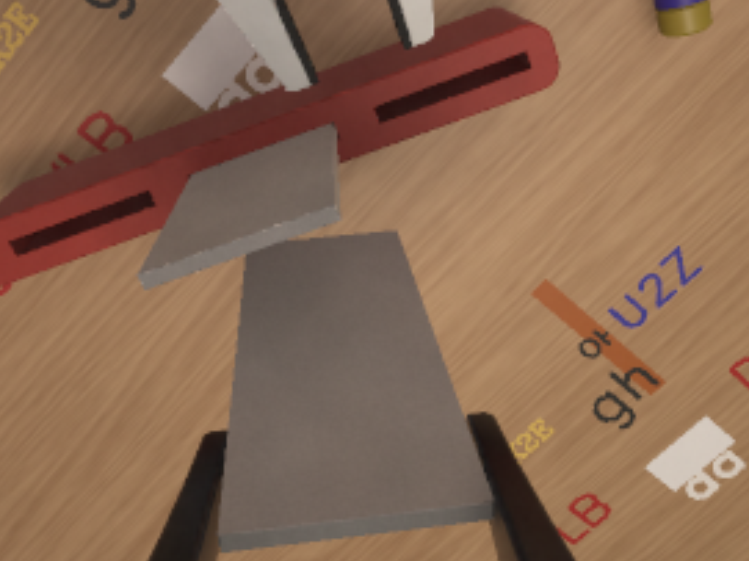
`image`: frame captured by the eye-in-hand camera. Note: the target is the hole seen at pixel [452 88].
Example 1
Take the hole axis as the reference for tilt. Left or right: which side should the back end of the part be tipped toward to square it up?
Left

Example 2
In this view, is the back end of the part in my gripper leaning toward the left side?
No

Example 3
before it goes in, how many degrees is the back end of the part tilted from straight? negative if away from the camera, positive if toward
-2.4°

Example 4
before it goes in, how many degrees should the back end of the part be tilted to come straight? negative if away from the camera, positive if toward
+2.4°

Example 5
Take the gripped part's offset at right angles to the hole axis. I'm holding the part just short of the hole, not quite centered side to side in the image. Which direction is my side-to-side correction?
Rightward.

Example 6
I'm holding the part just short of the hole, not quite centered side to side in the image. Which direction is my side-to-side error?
Leftward.

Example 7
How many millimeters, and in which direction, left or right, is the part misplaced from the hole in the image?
41.6 mm, left

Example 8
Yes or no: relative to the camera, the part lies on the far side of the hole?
Yes

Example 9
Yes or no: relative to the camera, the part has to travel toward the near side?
Yes

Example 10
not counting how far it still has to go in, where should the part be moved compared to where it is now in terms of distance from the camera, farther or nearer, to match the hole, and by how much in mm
nearer, 30.9 mm

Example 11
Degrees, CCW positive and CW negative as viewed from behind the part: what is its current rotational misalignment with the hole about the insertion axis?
-17.0°

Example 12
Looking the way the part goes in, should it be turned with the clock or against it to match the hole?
Against it
